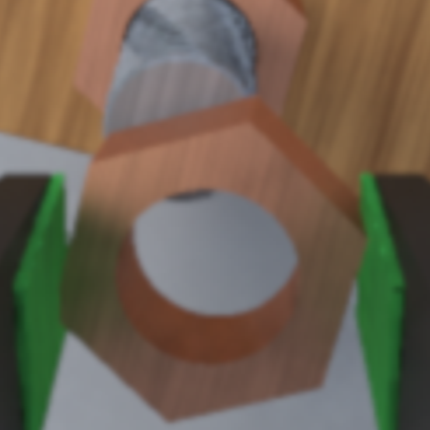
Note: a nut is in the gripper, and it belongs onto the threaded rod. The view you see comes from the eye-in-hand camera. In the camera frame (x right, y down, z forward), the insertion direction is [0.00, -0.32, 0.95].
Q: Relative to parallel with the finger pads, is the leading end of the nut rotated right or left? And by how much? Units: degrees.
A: right, 3°
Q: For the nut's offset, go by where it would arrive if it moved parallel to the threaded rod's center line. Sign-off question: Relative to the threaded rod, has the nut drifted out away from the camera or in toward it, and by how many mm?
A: Out away from the camera, 9.7 mm
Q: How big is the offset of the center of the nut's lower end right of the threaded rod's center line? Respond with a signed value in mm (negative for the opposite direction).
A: 4.3
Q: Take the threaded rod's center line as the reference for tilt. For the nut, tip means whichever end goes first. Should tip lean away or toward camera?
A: toward
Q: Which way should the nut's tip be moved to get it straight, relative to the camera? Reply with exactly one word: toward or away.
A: toward
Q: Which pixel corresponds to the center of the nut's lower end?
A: [217, 236]
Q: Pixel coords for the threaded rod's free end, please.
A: [180, 131]
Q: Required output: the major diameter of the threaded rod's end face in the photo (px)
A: 146 px
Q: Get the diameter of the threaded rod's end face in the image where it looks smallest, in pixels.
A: 139 px
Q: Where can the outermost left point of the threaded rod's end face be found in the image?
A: [107, 127]
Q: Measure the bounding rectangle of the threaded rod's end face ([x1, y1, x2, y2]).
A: [107, 61, 252, 199]
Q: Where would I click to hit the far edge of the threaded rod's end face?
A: [176, 200]
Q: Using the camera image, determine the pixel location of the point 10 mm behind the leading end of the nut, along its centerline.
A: [210, 266]
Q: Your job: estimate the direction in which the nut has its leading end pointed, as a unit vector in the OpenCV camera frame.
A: [0.06, -0.23, 0.97]
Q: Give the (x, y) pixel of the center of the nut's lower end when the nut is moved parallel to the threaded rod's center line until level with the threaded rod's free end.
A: [217, 225]
